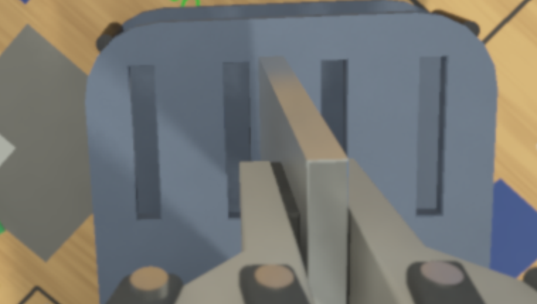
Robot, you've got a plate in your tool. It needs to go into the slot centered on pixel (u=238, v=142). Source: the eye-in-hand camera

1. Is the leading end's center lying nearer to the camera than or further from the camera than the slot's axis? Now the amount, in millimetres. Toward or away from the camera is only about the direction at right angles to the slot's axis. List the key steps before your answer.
Leading end at (272, 137), slot at (238, 142)
Gap along the axis ≈ 4.7 mm
Pushed straight in, it lands at (269, 130)
Its miss has a component of 4.1 px nearer to the camera
Scale that way ≈ 3.87 px/mm
Offset = 4.1 / 3.87 = 1.1 mm
So: Nearer, 1.1 mm
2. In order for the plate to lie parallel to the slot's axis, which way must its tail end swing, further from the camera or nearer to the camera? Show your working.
If it were straight, the plate would be seen about 22° from end-on
It's seen about 24° from end-on
Its tail end leans 24 - 22 = 2° further from the camera, so its leading end points nearer to the camera
So: Nearer
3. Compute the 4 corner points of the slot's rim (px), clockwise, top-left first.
(223, 63), (249, 63), (252, 218), (228, 218)
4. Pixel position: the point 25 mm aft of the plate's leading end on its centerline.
(290, 186)
